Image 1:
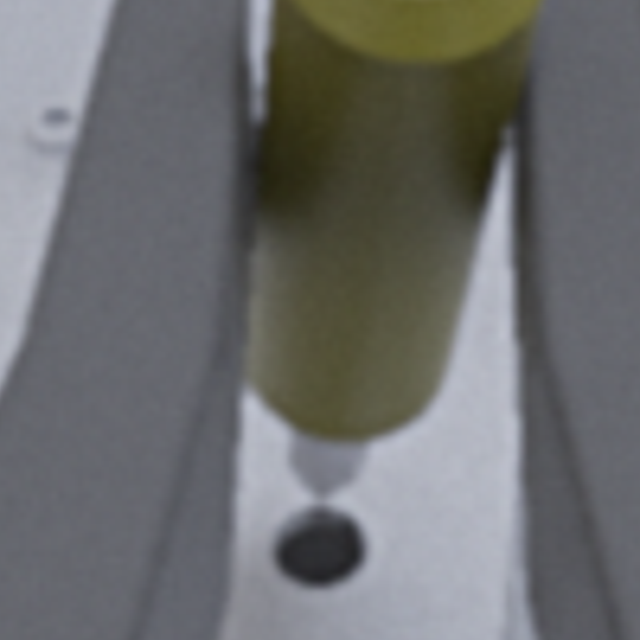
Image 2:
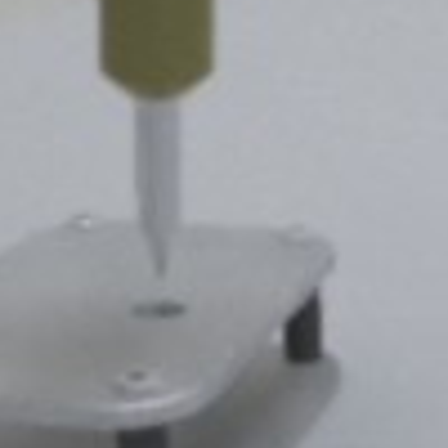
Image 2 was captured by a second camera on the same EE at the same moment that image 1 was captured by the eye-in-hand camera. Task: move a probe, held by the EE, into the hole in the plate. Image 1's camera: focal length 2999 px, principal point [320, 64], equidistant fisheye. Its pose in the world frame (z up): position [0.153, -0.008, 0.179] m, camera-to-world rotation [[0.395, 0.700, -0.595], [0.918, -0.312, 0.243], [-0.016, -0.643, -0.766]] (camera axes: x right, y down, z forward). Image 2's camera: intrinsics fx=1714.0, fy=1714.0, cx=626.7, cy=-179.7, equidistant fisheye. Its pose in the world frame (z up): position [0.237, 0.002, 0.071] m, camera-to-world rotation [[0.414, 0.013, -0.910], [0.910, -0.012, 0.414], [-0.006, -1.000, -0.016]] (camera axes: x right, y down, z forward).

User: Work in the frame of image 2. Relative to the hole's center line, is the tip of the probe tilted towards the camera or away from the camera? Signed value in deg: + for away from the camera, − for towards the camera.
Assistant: 12

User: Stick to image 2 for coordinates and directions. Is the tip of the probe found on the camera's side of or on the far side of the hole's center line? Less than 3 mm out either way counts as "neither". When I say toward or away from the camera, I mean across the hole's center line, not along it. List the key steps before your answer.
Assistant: Image 2: tip at [161, 276], hole at [158, 310]
Image 1: tip at [319, 496], hole at [319, 546]
Let g be the gap along the axis, d the offset away from image 2's camera, and s the offset to the right in image 2
s ≈ 0.5 mm
In image 2 it looks 3.6 mm out along the axis: 0.96 g + 0.29 d = 3.6
In image 1 it looks 3.1 mm out along the axis: 0.51 g + 0.84 d + 0.2 s = 3.1
Solving: g = 3.3 mm, d = 1.6 mm
Answer: neither

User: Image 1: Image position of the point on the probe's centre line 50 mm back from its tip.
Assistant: [383, 120]

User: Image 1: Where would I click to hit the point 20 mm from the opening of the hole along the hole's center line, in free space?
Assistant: [314, 367]

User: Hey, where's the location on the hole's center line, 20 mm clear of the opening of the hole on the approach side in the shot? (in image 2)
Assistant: [148, 124]

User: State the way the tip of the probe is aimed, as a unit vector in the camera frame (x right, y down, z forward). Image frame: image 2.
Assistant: [-0.07, 0.98, 0.21]

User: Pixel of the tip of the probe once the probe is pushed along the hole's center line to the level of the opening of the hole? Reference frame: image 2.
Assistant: [162, 306]

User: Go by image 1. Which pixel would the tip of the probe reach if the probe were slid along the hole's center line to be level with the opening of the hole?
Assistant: [320, 524]

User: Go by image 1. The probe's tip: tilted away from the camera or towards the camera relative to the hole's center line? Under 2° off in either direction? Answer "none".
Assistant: away
